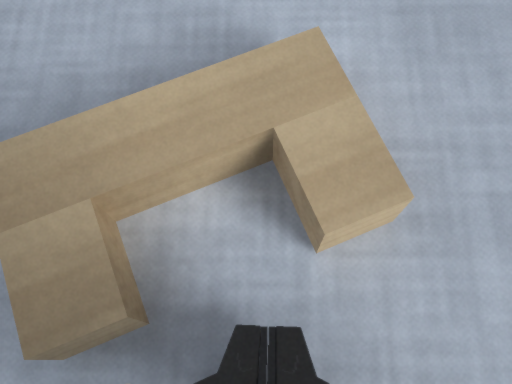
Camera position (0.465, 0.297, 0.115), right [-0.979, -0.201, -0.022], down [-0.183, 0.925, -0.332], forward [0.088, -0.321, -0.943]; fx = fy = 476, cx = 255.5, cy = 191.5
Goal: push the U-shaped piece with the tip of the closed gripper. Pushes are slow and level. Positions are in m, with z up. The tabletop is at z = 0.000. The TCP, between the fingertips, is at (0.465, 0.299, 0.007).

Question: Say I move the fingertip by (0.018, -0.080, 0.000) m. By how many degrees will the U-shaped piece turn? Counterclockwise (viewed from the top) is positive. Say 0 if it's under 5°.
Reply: 42
